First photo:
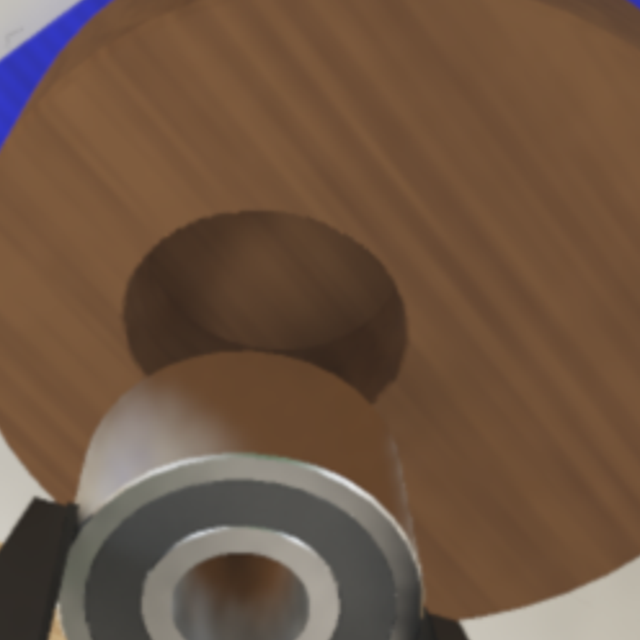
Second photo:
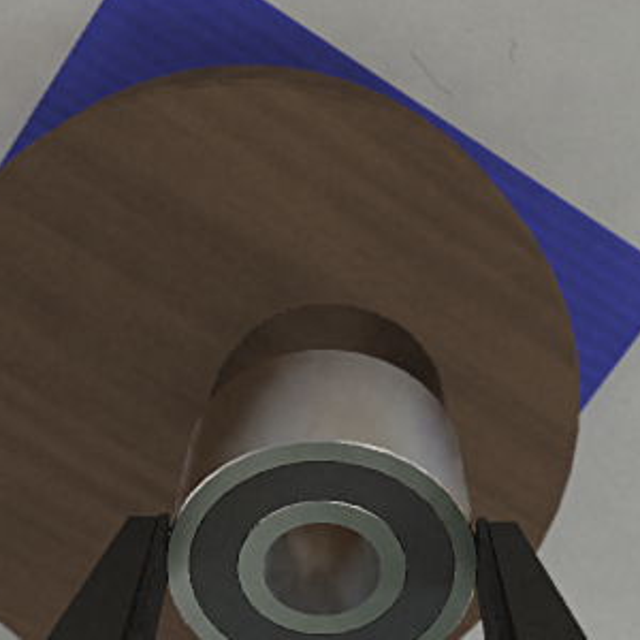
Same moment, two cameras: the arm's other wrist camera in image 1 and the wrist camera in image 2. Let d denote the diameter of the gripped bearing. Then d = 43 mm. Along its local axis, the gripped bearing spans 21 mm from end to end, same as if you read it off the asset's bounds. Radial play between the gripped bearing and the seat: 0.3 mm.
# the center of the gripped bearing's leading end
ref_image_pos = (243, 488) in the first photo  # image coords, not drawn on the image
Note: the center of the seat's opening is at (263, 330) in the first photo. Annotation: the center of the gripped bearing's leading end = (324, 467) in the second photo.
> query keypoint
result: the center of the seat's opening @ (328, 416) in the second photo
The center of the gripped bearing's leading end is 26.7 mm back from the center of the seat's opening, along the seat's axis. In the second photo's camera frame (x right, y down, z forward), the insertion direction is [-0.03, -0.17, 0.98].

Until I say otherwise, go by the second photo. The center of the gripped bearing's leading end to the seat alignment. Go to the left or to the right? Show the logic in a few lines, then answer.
Leading end at (324, 467), seat at (328, 416)
Gap along the axis ≈ 26.7 mm
Pushed straight in, it lands at (322, 391)
Its miss has a component of 5.1 px to the left
Scale that way ≈ 5.38 px/mm
Offset = 5.1 / 5.38 = 0.9 mm
So: right

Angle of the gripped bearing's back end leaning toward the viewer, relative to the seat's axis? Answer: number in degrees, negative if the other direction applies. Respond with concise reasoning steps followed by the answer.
If it were straight, the gripped bearing would be seen about 30° from end-on
It's seen about 39° from end-on
Its back end leans 39 - 30 = 9° away from the viewer, so its leading end points toward the viewer
So: -9

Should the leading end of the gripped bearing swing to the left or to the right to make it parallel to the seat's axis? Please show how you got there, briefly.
Leading end at (324, 467)
20 mm back along its center line: (322, 564)
If it were straight, that would be at (326, 544)
The difference has a component of 5.1 px to the left
At about 7.28 px/mm, that's 5.1 / 7.28 = 0.7 mm
Its back end leans asin(0.7 / 20) = 2° that way, so its leading end points to the right
So: left

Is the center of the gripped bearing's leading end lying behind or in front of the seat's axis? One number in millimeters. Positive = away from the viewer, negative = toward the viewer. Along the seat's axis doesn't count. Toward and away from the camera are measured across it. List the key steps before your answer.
The second photo: leading end at (324, 467), seat at (328, 416)
The first photo: leading end at (243, 488), seat at (263, 330)
Let g be the gap along the axis, d the offset away from the second photo's camera, and s the offset to the right in the second photo
s ≈ -1.0 mm
In the second photo it looks 7.6 mm out along the axis: 0.45 g + 0.89 d + 0.01 s = 7.6
In the first photo it looks 21.1 mm out along the axis: 0.64 g - 0.75 d - 0.16 s = 21.1
Solving: g = 26.8 mm, d = -5.0 mm
So: -5.0

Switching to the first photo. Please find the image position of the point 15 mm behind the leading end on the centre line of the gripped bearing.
(241, 570)

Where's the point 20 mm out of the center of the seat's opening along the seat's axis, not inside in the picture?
(251, 424)

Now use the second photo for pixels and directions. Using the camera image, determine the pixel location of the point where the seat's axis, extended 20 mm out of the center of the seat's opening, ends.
(330, 473)

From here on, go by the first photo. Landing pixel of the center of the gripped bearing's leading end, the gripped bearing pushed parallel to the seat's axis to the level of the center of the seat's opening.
(259, 355)
